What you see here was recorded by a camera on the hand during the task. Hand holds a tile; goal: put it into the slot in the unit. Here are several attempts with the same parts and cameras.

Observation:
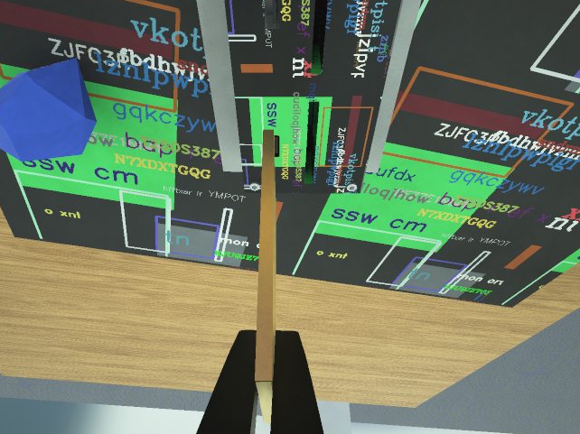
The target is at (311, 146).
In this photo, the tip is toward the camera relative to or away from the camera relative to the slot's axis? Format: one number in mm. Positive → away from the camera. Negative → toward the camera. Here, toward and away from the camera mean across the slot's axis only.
-8
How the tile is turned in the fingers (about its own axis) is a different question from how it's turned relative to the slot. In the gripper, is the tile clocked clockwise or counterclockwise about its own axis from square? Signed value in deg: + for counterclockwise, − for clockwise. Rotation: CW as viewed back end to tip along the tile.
0
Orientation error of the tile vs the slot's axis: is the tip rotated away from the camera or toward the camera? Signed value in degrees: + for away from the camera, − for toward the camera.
-3
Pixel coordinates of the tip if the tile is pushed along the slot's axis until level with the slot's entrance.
(272, 133)
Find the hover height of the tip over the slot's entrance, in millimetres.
27 mm

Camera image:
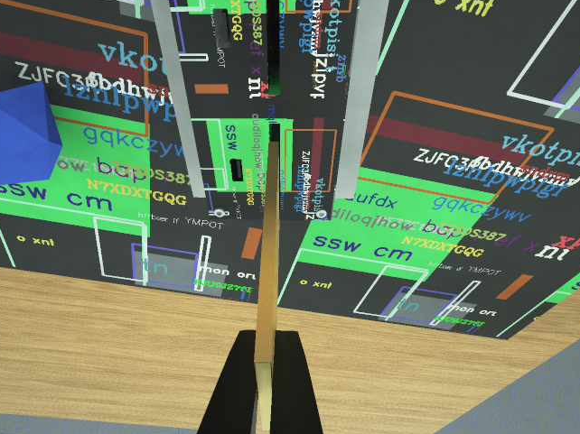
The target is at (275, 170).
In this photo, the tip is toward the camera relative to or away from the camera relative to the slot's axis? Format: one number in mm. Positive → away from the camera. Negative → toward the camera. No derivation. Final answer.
0
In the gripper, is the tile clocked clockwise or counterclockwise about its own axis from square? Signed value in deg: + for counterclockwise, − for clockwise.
0
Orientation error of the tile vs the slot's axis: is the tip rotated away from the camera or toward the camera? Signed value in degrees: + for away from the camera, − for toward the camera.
0
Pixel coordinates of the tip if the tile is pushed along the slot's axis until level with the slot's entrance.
(275, 170)
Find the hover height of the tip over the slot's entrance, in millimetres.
12 mm

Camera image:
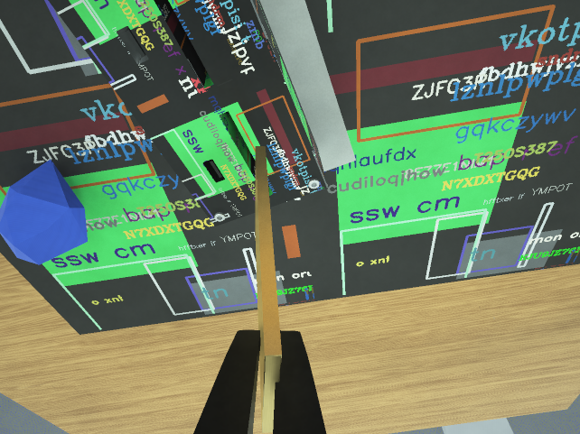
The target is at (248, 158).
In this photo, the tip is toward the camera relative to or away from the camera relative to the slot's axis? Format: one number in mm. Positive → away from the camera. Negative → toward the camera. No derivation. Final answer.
7
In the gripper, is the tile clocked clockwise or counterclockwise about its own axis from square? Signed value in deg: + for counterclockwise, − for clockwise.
-3
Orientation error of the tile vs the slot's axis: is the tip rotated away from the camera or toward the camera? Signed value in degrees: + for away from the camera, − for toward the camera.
0
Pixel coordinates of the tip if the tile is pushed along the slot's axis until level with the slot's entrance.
(258, 170)
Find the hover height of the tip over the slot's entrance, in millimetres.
16 mm
